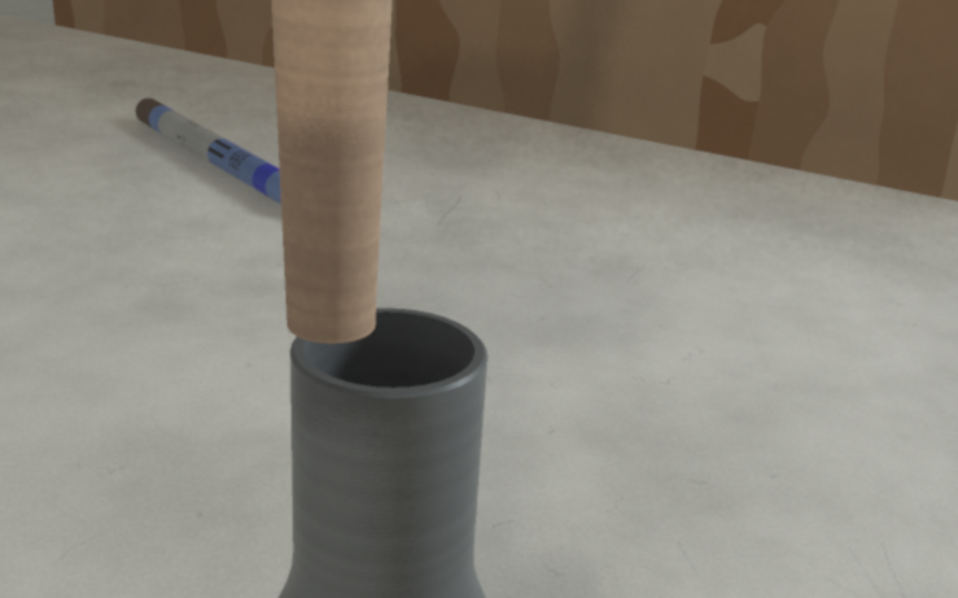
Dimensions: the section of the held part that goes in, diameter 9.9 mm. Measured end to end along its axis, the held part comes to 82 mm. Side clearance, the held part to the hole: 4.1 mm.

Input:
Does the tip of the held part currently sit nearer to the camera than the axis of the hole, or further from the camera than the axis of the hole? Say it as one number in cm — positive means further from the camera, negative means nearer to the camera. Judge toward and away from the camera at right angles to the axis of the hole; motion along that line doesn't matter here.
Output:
-1.40
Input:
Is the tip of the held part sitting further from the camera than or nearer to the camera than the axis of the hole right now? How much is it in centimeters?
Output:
Nearer, 1.40 cm
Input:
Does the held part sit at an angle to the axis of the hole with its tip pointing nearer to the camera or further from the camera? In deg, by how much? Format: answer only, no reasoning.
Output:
0 deg
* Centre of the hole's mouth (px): (390, 347)
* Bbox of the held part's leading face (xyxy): [286, 306, 374, 343]
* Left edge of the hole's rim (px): (304, 345)
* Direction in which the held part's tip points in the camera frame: [-0.09, 0.90, 0.43]
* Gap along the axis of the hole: 0.93 cm
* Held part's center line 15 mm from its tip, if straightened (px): (331, 165)
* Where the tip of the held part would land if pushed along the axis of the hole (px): (330, 412)
